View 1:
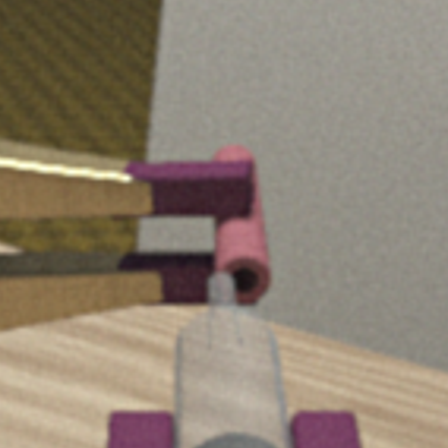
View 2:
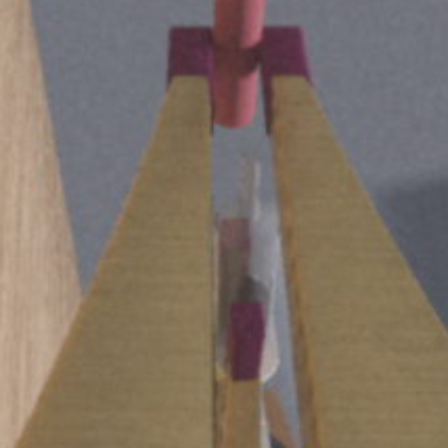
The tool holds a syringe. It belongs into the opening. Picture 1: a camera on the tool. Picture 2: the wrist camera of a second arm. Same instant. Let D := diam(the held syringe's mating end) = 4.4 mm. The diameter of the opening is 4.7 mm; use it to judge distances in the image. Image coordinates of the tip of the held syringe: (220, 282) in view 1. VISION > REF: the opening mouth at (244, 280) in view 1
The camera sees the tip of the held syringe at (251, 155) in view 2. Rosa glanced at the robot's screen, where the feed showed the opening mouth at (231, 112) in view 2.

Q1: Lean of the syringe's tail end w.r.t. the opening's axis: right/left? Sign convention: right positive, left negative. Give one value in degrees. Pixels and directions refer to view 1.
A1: 0

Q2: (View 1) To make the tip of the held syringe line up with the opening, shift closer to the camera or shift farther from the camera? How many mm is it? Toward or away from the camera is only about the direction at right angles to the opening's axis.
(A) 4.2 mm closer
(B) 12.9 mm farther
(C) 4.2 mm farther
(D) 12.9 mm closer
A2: C

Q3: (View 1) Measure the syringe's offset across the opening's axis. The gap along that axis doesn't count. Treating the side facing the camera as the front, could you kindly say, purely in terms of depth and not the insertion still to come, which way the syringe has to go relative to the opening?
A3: Toward the back
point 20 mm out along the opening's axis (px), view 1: (250, 340)
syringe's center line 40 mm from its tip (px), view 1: (230, 415)
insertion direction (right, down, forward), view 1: [0.00, -0.46, 0.89]
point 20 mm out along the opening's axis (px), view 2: (227, 175)
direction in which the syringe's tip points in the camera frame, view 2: [-0.01, -0.76, -0.66]
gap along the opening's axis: 8.8 mm
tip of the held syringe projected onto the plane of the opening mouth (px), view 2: (253, 127)
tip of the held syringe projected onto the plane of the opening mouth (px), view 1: (219, 258)

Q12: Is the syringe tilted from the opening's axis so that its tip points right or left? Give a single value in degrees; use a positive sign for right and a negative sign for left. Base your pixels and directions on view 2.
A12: -1

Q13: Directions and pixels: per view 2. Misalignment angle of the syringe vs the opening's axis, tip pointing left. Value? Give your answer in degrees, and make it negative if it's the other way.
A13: 1

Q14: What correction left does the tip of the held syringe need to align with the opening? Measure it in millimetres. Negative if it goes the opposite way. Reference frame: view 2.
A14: 4.6

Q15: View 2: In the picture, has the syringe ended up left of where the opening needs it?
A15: No

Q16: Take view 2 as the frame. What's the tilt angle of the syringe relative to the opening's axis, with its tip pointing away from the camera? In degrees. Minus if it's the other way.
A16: 0

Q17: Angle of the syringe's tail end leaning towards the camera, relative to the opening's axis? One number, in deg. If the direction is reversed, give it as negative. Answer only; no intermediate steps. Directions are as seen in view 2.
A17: 0
